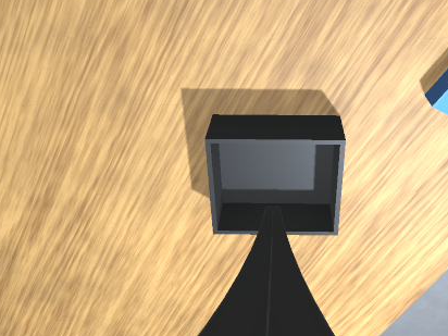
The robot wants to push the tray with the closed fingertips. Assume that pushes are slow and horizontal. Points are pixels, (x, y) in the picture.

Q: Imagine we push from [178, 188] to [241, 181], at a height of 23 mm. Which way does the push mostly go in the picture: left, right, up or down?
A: right

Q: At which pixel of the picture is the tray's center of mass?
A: [276, 171]

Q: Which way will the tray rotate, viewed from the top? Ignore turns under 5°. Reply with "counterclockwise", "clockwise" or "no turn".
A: no turn
